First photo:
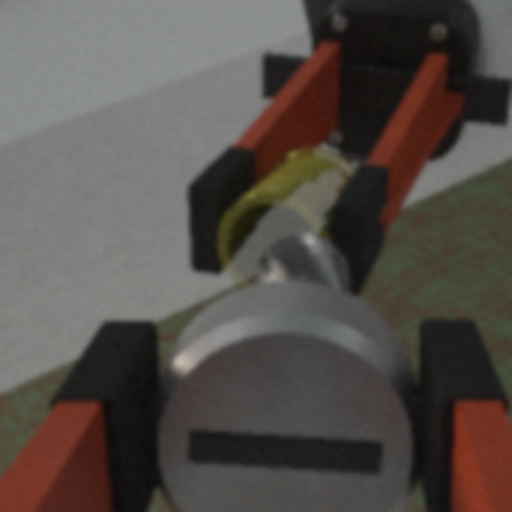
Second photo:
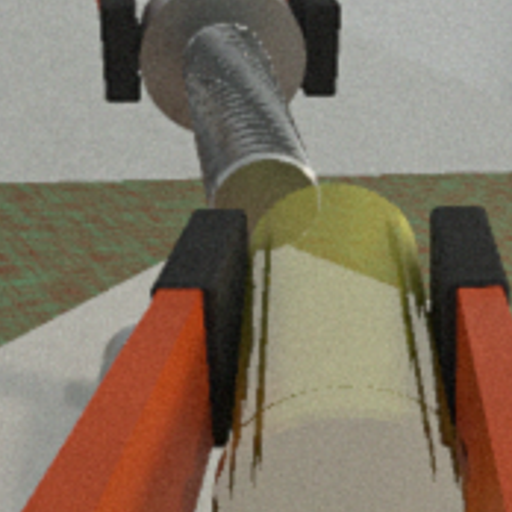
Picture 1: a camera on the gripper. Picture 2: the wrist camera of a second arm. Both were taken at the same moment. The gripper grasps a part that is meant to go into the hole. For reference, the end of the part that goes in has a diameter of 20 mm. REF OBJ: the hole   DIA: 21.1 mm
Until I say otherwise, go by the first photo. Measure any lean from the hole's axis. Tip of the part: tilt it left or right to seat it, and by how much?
Right by 10.1°
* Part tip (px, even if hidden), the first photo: [302, 275]
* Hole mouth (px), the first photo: [271, 247]
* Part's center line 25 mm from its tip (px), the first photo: [298, 313]
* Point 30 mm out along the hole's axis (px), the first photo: [237, 286]
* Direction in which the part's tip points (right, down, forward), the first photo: [0.00, -0.34, 0.94]
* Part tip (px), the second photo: [266, 205]
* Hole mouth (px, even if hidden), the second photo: [332, 256]
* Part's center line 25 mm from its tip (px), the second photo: [247, 141]
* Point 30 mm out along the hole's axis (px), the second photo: [328, 167]
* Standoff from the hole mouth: 17.2 mm
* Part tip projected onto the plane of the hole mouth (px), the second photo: [263, 260]
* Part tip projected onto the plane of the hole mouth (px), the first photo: [317, 254]
